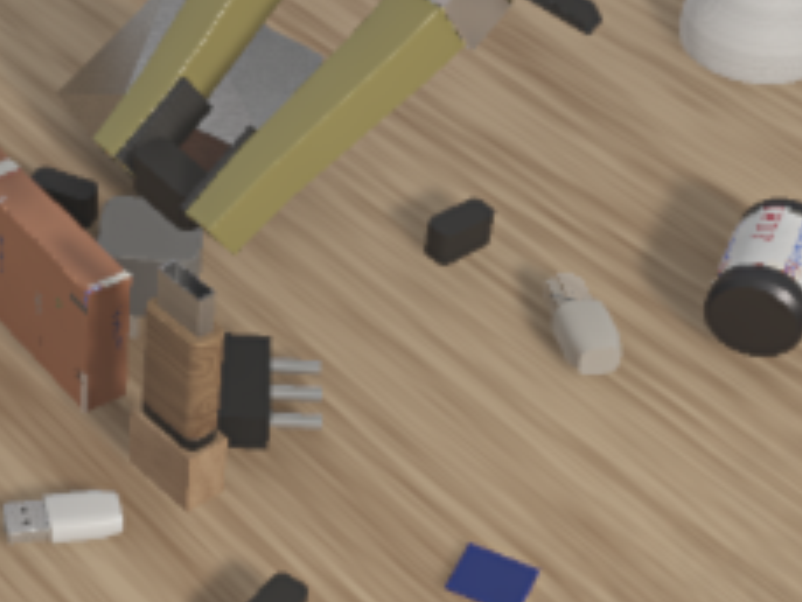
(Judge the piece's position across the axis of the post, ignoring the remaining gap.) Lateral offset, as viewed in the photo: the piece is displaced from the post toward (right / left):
Left
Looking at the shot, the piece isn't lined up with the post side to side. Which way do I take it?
Right
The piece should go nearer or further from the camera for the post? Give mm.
Nearer, 2.3 mm.
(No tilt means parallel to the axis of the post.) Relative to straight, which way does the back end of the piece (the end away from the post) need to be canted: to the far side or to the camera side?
Far side
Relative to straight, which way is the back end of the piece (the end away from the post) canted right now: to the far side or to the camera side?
Camera side
